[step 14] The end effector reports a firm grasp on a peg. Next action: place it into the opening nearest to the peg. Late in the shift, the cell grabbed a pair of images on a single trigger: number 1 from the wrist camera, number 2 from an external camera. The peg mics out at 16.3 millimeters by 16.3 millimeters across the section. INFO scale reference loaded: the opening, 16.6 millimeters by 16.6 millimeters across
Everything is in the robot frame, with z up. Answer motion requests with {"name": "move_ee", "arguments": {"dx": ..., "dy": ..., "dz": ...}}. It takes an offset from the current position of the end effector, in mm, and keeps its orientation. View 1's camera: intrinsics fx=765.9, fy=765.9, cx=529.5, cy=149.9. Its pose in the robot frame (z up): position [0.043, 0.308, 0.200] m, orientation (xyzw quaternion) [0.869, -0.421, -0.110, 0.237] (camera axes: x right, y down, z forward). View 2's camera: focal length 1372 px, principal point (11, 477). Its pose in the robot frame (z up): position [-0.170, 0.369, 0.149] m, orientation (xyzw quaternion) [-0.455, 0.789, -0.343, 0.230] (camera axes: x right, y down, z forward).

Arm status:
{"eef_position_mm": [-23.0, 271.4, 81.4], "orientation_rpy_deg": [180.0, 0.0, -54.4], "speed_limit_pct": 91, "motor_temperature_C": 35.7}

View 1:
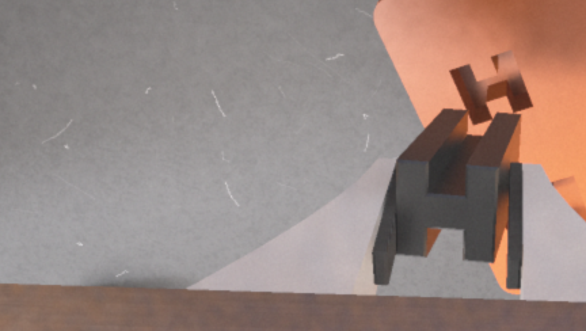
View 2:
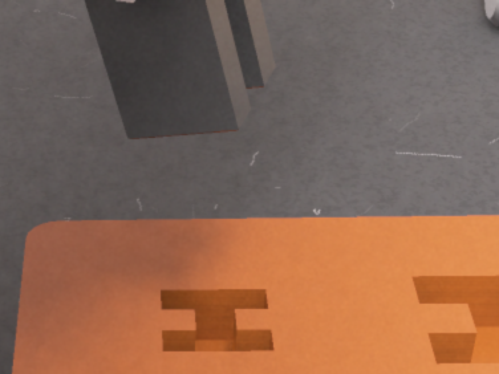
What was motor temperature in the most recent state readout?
35.7 C
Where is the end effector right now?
[-23.0, 271.4, 81.4]
